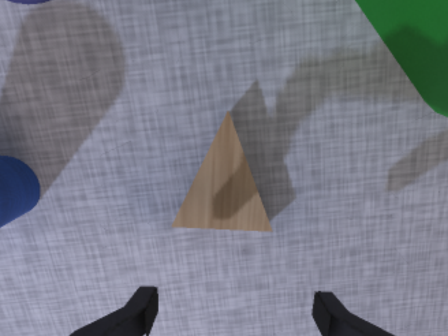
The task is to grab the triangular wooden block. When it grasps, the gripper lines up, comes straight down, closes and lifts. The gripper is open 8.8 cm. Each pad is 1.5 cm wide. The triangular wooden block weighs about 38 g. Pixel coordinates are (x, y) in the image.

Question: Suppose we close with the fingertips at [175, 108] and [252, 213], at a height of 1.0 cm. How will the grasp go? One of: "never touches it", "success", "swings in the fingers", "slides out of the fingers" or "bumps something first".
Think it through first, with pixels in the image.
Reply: Way in: a finger hits the triangular wooden block at [263, 212].
Answer: bumps something first
